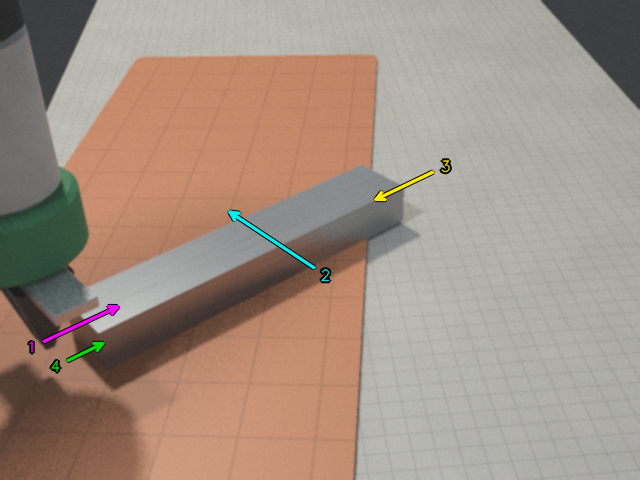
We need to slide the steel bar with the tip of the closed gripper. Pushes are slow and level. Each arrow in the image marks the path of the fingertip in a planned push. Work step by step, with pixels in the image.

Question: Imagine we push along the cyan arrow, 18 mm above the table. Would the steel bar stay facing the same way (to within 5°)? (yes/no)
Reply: Center of mass: (249, 255)
Path: (313, 267) to (230, 212)
Looking along the push, its line passes 16 mm right of the center of mass.
Pushing on the right turns it counterclockwise.
Answer: no
